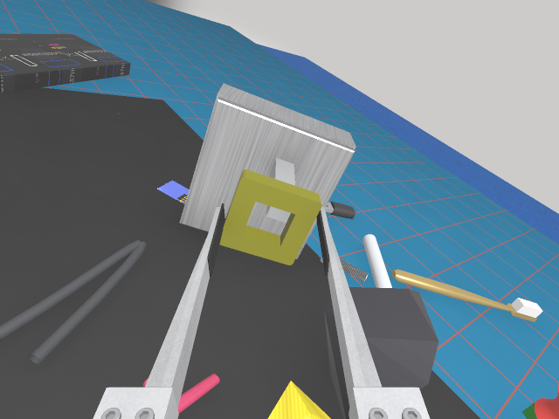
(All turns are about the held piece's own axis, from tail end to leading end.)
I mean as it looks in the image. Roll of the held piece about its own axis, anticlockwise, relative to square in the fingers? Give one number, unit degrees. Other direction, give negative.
-21

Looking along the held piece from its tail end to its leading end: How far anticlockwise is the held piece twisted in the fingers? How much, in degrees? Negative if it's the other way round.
-21
